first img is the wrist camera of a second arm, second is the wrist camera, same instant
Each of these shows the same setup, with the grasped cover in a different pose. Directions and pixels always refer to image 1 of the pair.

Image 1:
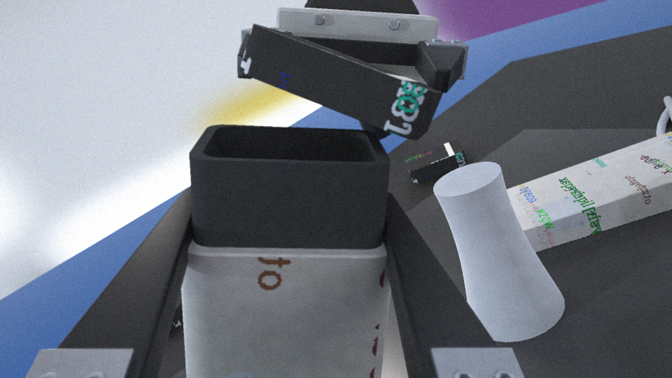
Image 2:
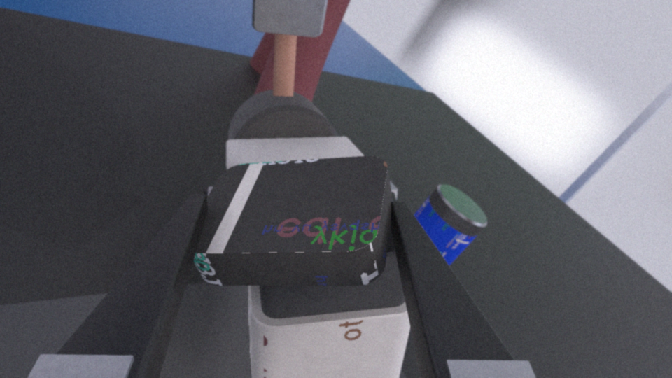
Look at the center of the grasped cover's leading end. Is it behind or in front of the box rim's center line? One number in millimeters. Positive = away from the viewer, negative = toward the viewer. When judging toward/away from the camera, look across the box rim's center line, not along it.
16
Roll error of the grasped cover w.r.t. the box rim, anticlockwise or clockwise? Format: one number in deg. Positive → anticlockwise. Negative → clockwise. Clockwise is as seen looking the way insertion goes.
-22
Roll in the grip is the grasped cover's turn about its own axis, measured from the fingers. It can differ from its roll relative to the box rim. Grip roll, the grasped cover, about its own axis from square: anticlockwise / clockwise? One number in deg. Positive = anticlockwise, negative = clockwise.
-12
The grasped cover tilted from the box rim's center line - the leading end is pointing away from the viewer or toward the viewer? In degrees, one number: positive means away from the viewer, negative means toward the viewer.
-3
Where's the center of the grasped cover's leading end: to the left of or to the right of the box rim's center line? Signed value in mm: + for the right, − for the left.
14
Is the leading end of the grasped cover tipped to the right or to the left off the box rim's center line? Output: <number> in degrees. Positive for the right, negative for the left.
-16
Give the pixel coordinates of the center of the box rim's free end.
(292, 142)
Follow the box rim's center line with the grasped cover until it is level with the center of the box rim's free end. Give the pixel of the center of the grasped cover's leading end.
(337, 131)

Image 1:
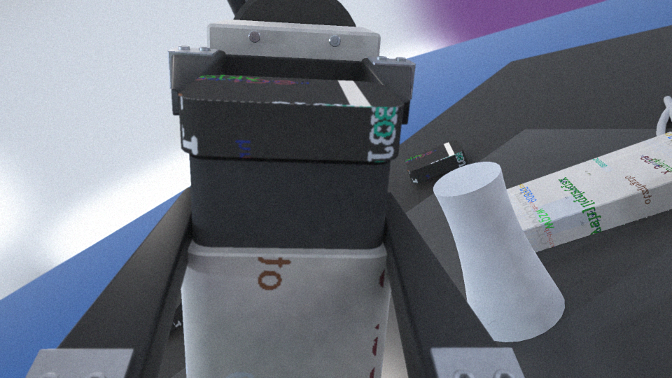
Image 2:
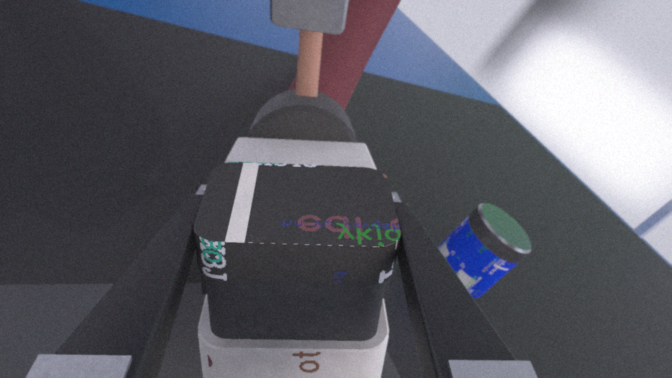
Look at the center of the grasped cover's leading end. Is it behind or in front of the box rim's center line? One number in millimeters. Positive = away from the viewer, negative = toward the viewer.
0
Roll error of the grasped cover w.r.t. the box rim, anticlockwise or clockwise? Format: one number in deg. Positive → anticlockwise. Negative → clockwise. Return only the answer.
0
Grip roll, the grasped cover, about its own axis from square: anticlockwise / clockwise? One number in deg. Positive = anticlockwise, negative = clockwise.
0
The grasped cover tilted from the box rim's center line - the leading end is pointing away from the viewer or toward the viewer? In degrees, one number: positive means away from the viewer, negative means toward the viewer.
0
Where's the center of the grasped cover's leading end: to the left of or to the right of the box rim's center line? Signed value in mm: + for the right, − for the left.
0
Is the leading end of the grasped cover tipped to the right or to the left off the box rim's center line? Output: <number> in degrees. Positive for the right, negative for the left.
0
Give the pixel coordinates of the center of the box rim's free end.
(292, 142)
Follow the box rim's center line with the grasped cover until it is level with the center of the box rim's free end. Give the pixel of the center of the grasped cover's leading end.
(292, 142)

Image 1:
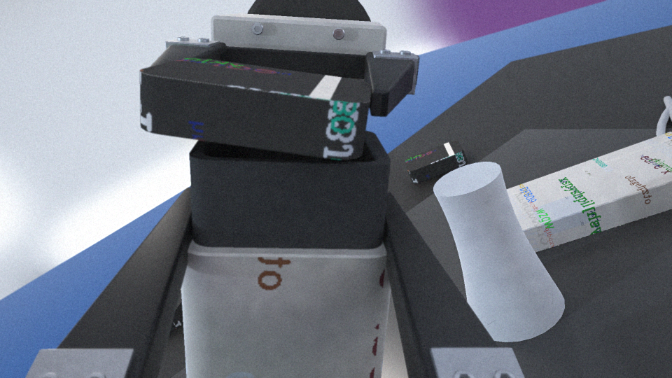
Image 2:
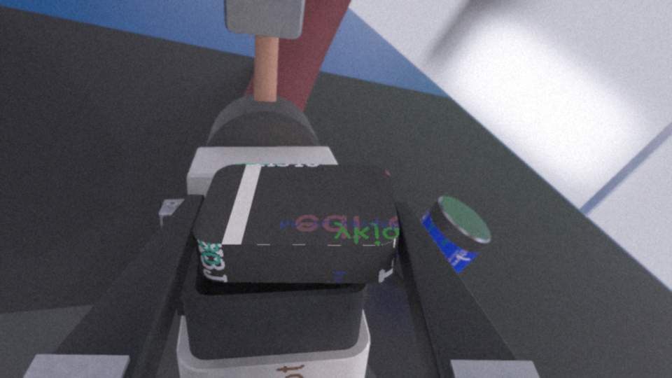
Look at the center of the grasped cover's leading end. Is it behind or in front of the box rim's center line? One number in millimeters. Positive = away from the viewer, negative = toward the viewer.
-2
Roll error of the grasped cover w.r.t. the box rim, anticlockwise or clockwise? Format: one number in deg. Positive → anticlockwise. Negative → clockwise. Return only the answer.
-9
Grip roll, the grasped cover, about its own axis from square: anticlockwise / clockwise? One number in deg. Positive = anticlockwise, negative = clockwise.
-3
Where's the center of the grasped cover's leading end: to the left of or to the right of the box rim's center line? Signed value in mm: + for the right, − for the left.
-8
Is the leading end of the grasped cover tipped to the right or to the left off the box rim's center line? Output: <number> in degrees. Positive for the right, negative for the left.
-4
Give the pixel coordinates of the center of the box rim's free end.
(292, 142)
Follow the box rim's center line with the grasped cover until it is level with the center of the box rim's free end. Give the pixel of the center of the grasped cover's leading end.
(263, 143)

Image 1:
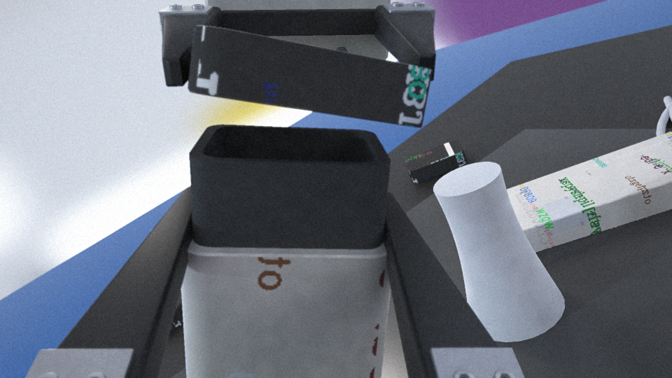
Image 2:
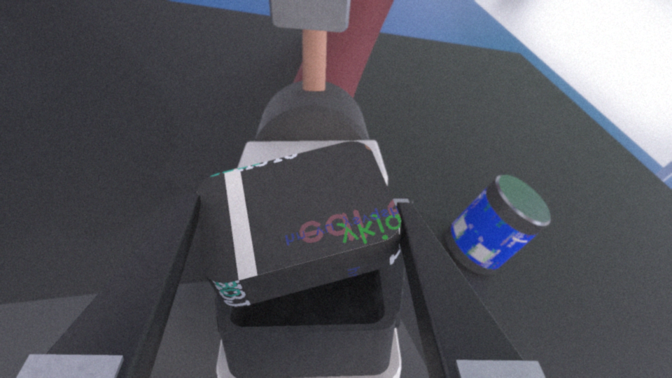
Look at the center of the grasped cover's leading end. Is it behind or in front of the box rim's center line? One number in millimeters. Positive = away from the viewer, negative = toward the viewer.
-10
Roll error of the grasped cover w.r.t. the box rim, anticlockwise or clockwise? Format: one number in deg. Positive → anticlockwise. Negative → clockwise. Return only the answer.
12
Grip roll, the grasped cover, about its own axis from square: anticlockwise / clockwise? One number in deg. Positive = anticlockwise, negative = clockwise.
13
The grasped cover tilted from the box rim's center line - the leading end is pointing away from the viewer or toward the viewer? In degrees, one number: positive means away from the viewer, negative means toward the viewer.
-10
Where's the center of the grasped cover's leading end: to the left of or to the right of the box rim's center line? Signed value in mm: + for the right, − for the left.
2
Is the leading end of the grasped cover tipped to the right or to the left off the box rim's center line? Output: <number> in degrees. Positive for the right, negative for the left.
-6
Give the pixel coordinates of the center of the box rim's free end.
(292, 142)
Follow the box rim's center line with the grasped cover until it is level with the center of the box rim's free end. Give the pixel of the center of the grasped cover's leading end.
(298, 152)

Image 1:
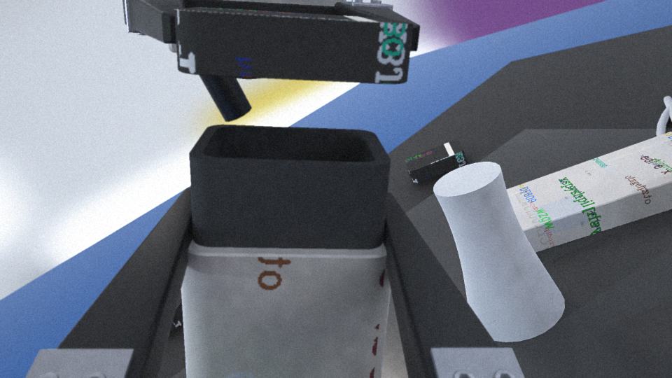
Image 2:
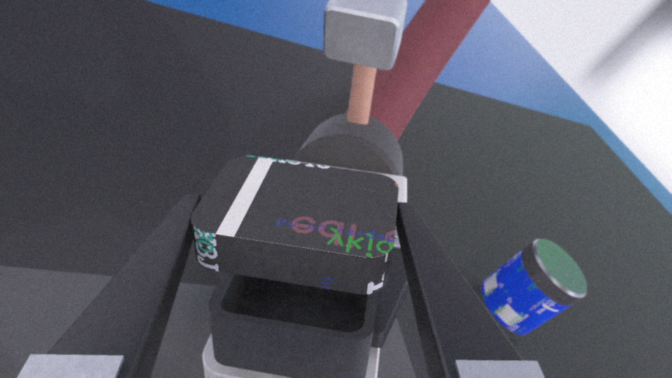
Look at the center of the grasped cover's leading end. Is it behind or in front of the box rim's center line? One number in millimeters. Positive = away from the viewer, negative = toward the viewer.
0
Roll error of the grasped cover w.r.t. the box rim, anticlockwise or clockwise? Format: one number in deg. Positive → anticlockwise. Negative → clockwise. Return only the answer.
0
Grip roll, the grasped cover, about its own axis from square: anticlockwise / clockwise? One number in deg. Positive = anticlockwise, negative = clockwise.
-11
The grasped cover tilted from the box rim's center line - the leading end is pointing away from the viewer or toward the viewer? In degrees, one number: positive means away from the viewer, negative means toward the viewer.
0
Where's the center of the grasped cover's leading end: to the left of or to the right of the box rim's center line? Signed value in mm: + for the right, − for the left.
0
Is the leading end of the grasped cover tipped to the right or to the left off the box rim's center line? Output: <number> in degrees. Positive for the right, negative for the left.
0
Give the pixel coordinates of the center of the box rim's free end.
(292, 142)
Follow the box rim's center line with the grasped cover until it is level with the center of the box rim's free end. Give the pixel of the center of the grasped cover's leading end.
(293, 142)

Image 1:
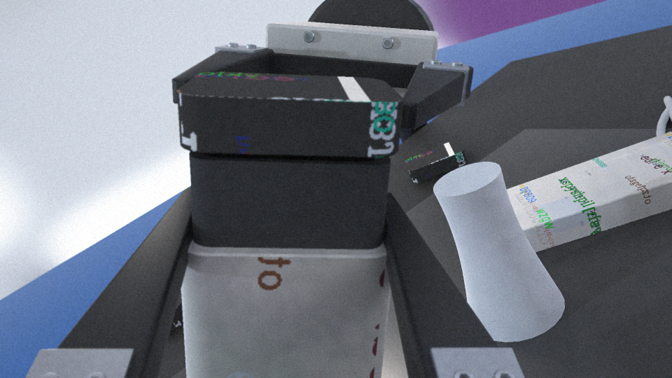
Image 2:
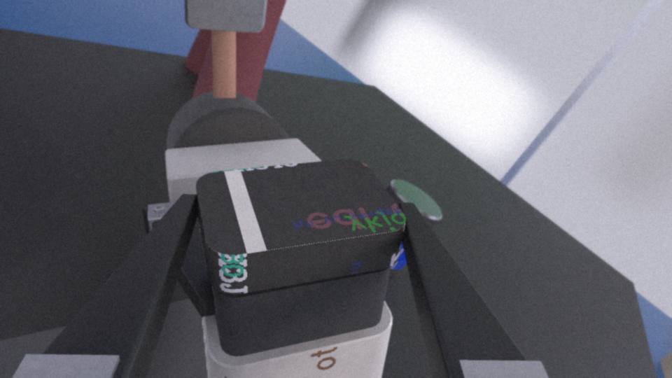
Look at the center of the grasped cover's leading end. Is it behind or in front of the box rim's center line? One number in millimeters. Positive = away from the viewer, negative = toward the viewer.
0
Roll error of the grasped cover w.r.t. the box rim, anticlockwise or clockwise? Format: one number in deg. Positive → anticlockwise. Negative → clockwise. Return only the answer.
0
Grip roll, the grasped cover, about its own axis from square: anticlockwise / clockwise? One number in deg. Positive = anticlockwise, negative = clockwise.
16
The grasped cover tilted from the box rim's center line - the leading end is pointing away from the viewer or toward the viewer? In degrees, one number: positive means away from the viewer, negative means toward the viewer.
0
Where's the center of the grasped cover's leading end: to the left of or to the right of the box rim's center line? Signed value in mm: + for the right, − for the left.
0
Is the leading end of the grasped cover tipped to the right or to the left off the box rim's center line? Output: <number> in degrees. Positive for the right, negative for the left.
0
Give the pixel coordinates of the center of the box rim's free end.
(292, 142)
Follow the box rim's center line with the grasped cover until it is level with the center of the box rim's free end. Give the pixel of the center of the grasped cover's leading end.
(291, 142)
